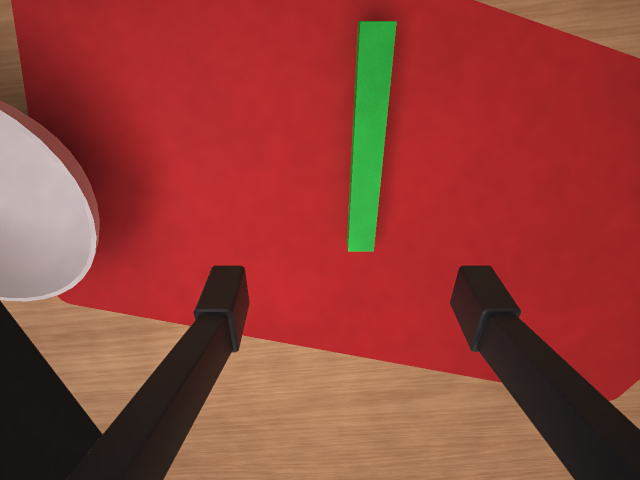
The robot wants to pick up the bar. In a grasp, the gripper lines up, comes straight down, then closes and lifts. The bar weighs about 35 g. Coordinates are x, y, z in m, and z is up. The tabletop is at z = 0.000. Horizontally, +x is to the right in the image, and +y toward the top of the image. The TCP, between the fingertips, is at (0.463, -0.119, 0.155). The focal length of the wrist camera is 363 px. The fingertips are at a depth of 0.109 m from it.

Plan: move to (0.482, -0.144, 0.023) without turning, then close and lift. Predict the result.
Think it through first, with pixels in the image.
Open fingertips: (314, 183) and (410, 183)
Their height above the table: 0.023 m
Way in: clear.
Between the pads: nothing. They close 0.010 m short of it.
Answer: The fingers miss it, and close on air.
